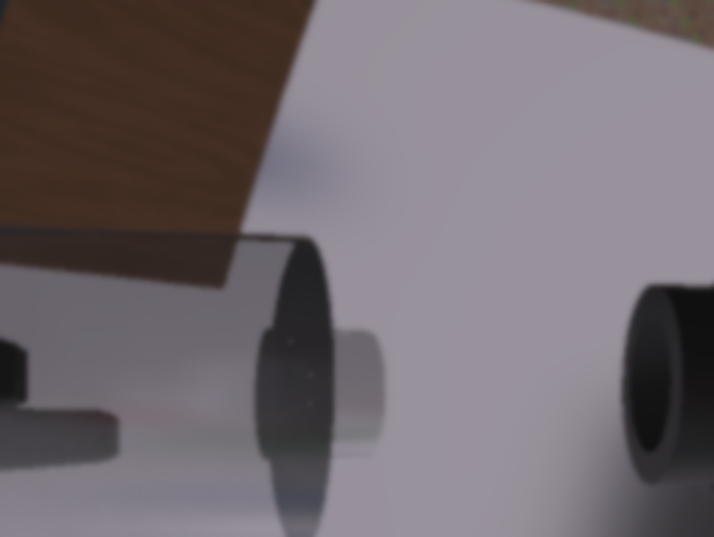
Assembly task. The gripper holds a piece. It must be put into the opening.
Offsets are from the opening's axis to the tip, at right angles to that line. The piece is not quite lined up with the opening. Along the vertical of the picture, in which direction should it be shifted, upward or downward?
Upward
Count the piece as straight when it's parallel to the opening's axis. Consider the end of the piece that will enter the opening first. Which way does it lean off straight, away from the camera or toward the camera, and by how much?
Away from the camera, 11°
